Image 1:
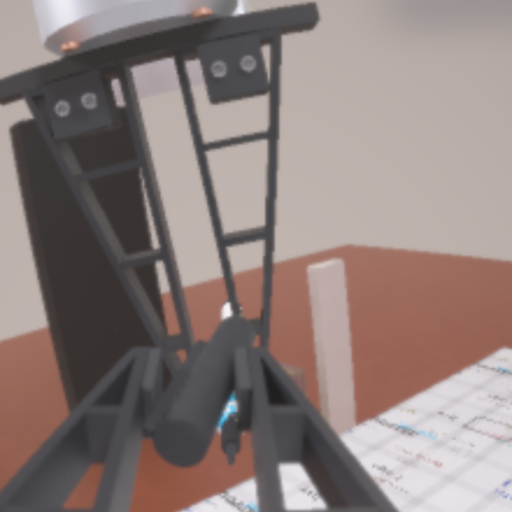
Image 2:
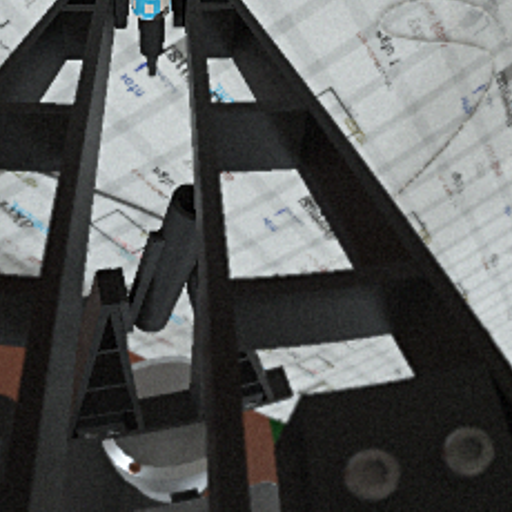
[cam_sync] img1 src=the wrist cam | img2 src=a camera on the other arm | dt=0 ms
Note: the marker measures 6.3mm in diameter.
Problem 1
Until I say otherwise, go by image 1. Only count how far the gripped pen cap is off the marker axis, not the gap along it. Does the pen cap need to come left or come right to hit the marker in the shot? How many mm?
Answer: Left, 1.5 mm
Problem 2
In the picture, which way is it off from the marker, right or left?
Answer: right
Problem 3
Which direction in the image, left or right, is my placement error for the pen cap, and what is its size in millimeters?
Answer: Right, 1.5 mm
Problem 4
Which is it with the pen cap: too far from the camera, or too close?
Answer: Too close to the camera, 39.0 mm.
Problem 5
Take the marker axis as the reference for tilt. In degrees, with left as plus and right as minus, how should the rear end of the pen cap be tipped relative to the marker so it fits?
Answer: -11°
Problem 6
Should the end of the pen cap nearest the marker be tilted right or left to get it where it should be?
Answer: left
